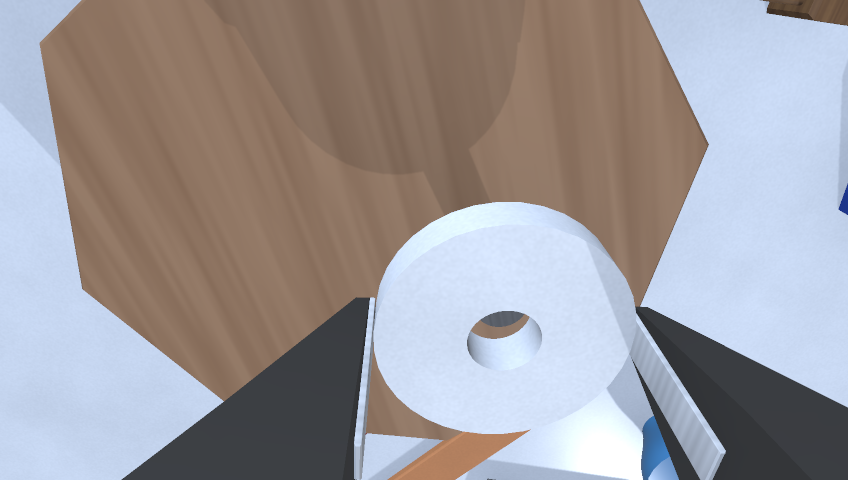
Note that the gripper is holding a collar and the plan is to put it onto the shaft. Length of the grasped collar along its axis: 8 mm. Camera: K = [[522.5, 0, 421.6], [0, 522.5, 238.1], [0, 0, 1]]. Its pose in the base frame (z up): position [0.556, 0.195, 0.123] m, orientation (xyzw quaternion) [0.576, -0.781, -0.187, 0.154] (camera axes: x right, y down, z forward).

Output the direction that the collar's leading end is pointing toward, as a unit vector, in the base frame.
[0.00, 0.00, -1.00]
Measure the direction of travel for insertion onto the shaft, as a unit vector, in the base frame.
[0.00, 0.00, -1.00]
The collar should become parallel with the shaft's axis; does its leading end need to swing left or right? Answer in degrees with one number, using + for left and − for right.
0
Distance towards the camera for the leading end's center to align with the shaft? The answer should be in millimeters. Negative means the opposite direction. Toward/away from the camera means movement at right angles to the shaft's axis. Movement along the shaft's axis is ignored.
0
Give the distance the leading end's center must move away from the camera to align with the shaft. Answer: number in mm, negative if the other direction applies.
0
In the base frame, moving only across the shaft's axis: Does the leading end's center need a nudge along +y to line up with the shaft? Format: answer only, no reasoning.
no
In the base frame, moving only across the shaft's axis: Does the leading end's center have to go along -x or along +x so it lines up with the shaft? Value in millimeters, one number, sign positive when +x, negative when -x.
-1
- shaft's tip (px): [501, 305]
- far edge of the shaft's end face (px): [506, 326]
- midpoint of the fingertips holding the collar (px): [500, 316]
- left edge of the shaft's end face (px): [475, 311]
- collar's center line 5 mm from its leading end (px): [501, 328]
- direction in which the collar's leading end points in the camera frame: [-0.03, -0.47, 0.88]
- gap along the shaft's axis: 2 mm
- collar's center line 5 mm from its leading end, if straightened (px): [501, 328]
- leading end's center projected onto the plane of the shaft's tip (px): [495, 304]
